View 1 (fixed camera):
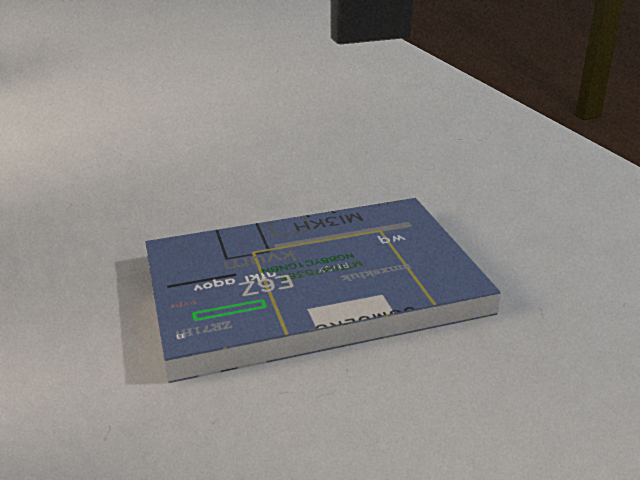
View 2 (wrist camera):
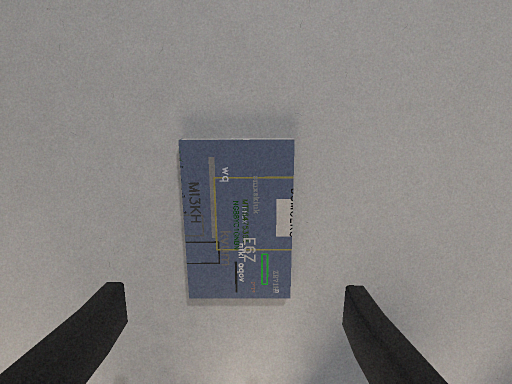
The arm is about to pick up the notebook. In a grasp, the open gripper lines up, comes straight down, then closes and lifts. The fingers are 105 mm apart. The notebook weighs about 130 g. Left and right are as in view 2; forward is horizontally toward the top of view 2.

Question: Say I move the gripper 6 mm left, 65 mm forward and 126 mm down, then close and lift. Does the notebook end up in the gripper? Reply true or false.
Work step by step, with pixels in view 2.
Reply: Open fingertips: (171, 140) and (301, 141)
Their height above the table: 5 mm
Way in: clear.
The fingers overlap it by 8 mm from their tips.
Width at the pads: 91 mm
Once gripped, the pads press on it head-on.
Weight: about 130 g
Center of mass: (238, 222), 67 mm horizontally from the middle of where it's gripped
The pads can hold that.
Answer: true
